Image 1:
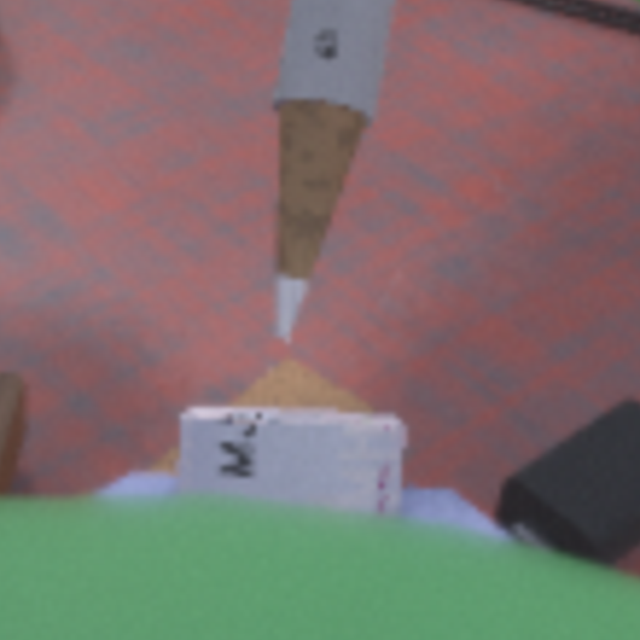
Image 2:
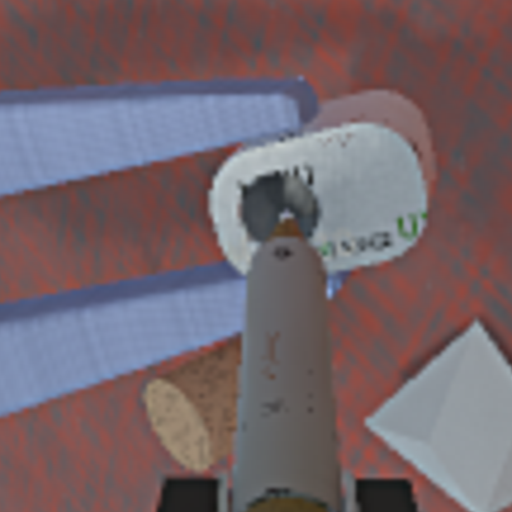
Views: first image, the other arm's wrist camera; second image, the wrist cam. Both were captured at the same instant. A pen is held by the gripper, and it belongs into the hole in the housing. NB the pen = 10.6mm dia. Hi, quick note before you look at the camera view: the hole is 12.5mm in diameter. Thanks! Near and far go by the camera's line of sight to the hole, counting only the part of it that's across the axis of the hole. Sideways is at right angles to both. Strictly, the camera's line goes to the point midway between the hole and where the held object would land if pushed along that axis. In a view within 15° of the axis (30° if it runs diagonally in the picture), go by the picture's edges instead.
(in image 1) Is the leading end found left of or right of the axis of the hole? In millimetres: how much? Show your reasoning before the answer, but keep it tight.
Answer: Leading end at (282, 338), hole at (289, 418)
Gap along the axis ≈ 7.8 mm
Pushed straight in, it lands at (279, 416)
Its miss has a component of 10.5 px left
Scale that way ≈ 10.12 px/mm
Offset = 10.5 / 10.12 = 1.0 mm
Answer: left, 1.0 mm
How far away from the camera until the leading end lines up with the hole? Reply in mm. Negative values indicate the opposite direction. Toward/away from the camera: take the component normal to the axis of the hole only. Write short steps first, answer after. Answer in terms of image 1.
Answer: Image 1: leading end at (282, 338), hole at (289, 418)
Image 2: leading end at (286, 215), hole at (279, 212)
Let g be the gap along the axis, d the offset away from image 1's camera, and s the offset to the right in image 1
s ≈ -1.0 mm
In image 1 it looks 7.9 mm out along the axis: 1.0 g + 0.05 d = 7.9
In image 2 it looks -0.3 mm out along the axis: 0.29 g - 0.69 d + 0.67 s = -0.3
Solving: g = 7.8 mm, d = 2.7 mm
Answer: -2.7
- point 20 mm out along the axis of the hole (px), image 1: (299, 214)
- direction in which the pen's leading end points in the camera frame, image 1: [-0.16, 0.98, -0.14]
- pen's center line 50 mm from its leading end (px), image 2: (286, 361)
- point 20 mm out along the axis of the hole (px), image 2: (259, 248)
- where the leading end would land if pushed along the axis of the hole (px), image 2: (293, 202)
